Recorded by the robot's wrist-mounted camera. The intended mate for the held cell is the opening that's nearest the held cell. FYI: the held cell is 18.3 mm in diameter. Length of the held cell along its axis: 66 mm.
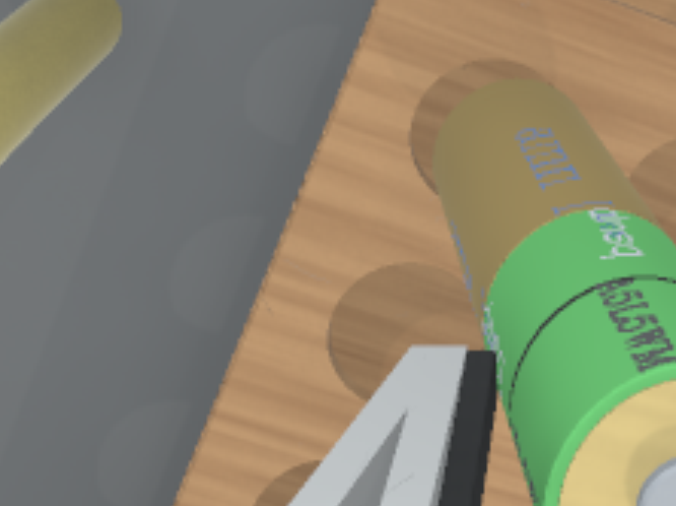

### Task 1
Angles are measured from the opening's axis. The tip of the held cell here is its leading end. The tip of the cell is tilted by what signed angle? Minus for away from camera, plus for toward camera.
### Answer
-2.6°

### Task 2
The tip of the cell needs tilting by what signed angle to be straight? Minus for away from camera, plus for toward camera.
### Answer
+2.6°

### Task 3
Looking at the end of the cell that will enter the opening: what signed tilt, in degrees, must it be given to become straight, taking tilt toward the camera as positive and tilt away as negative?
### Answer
2.6°

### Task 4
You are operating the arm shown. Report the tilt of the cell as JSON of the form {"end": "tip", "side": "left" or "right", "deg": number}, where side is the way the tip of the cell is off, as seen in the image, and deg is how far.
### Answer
{"end": "tip", "side": "left", "deg": 9.3}

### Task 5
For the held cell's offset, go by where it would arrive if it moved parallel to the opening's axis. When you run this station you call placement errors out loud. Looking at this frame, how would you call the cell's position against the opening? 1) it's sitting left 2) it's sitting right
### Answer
2

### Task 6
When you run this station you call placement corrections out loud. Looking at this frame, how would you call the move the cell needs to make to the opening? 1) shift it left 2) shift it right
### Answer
1

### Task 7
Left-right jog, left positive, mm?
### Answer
2.5 mm
